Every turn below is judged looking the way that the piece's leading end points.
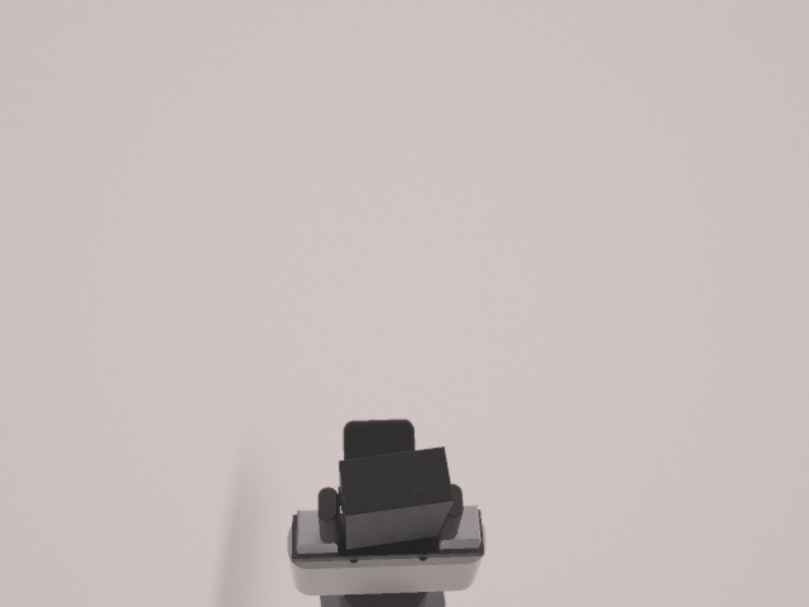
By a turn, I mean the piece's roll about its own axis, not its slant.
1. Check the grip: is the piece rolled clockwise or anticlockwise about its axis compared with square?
Clockwise
